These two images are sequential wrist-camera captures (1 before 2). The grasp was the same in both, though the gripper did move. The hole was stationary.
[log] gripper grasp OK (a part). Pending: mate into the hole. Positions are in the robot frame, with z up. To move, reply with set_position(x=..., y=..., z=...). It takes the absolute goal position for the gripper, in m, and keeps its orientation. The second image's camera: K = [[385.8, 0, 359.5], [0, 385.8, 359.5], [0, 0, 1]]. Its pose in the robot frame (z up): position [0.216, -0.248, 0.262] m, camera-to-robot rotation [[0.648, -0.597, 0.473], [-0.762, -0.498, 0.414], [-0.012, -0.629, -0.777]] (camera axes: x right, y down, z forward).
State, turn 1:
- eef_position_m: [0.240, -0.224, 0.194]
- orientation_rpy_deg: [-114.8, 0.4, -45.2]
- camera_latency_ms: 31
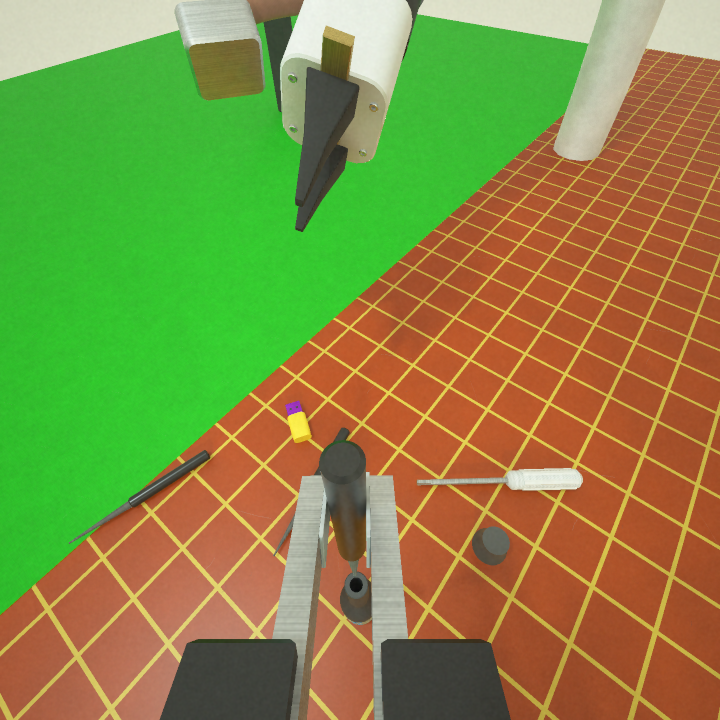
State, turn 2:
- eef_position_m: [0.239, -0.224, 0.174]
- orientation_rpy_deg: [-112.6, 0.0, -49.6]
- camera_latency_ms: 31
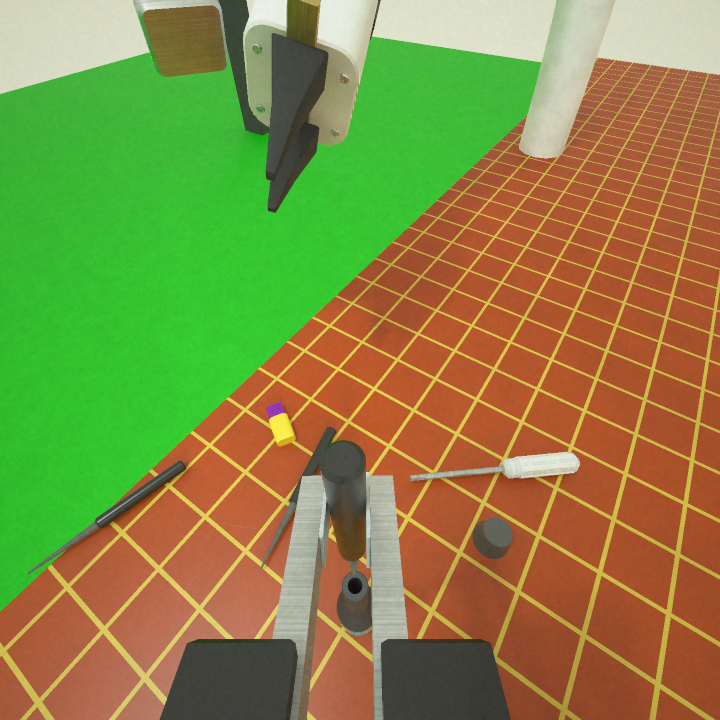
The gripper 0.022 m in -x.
set_position(x=0.217, y=-0.224, z=0.174)
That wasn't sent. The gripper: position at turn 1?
[0.240, -0.224, 0.194]
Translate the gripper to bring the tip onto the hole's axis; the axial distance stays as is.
set_position(x=0.237, y=-0.225, z=0.174)
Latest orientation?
[-112.6, 0.0, -49.6]
